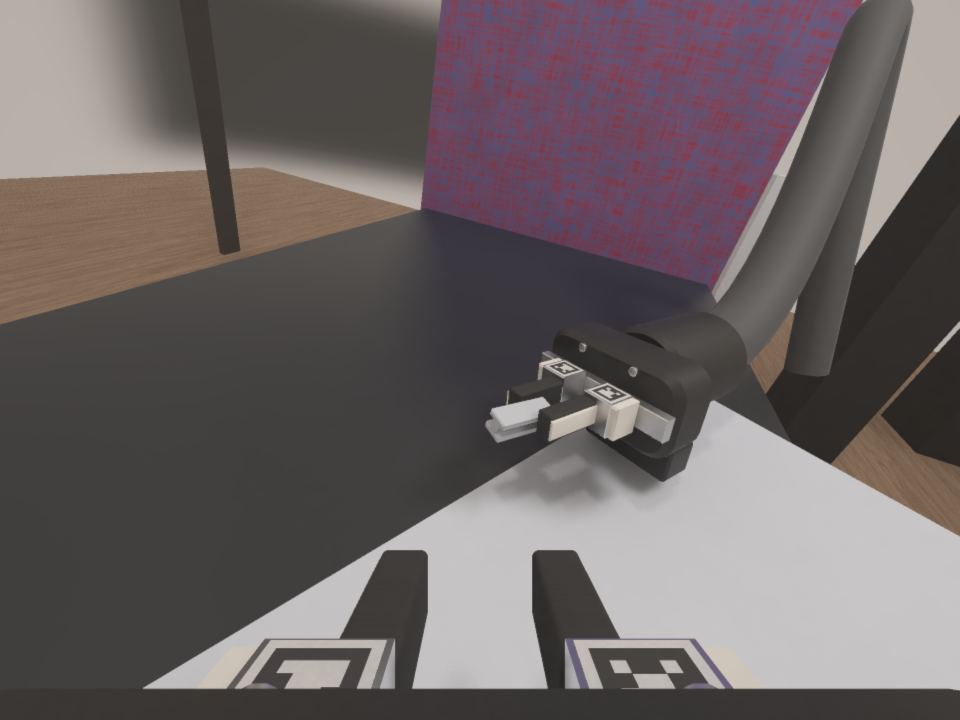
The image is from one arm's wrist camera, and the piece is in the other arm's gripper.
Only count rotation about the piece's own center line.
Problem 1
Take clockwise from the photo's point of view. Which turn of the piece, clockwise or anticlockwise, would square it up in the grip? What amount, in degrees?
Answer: Anticlockwise, 17°
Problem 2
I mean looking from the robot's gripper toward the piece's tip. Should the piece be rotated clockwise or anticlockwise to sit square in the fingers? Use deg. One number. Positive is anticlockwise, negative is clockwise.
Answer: -17
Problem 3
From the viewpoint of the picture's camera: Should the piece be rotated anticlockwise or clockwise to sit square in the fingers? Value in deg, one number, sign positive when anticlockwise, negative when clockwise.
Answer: 17
